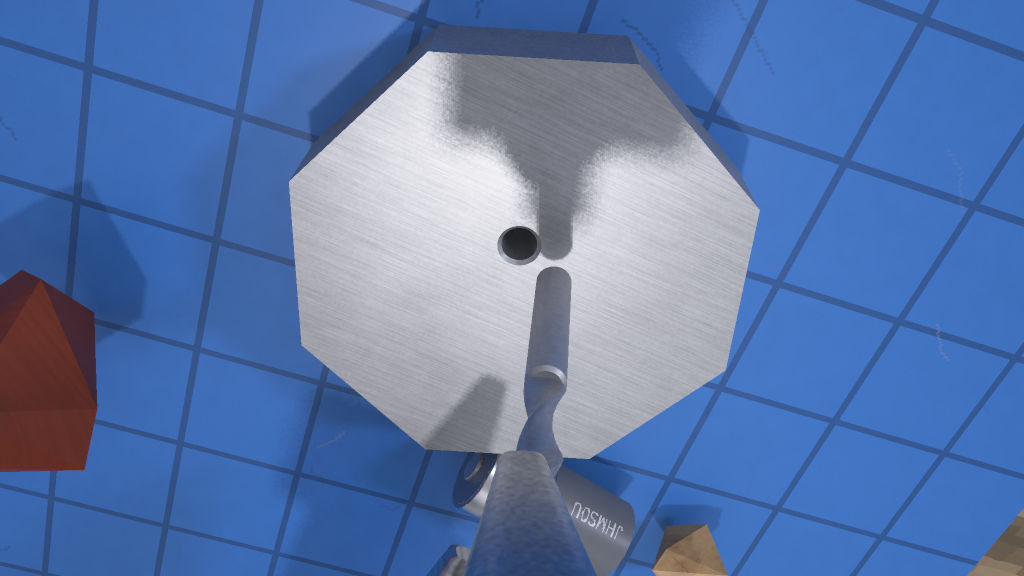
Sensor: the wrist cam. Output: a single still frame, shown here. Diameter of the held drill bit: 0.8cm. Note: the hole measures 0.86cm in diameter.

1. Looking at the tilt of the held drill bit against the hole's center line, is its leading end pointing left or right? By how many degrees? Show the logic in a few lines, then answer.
Leading end at [554, 280]
50 mm back along its center line: [543, 411]
If it were straight, that would be at [558, 416]
The difference has a component of 15.5 px left
At about 5.6 px/mm, that's 15.5 / 5.6 = 2.8 mm
Its tail end leans asin(2.8 / 50) = 3° that way, so its leading end points right
Final answer: 3° right

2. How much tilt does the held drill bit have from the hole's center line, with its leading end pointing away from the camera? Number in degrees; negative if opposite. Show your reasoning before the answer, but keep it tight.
Leading end at [554, 280]
50 mm back along its center line: [543, 411]
If it were straight, that would be at [558, 416]
The difference has a component of 4.4 px closer to the camera
At about 4.47 px/mm, that's 4.4 / 4.47 = 1.0 mm
Its tail end leans asin(1.0 / 50) = 1° that way, so its leading end points farther from the camera
Final answer: 1

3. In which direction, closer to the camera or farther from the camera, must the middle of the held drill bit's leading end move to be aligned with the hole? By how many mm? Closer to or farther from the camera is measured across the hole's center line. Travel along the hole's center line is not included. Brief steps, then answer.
Leading end at [554, 280], hole at [519, 245]
Gap along the axis ≈ 10.7 mm
Pushed straight in, it lands at [553, 258]
Its miss has a component of 12.7 px farther from the camera
Scale that way ≈ 3.73 px/mm
Offset = 12.7 / 3.73 = 3.4 mm
Final answer: 3.4 mm closer

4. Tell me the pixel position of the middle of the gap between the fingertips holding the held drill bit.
[518, 499]

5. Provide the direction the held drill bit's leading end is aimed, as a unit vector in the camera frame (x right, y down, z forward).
[0.08, -0.47, 0.88]

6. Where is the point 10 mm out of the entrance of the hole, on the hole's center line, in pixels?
[518, 265]

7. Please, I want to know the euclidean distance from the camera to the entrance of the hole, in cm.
20.8 cm
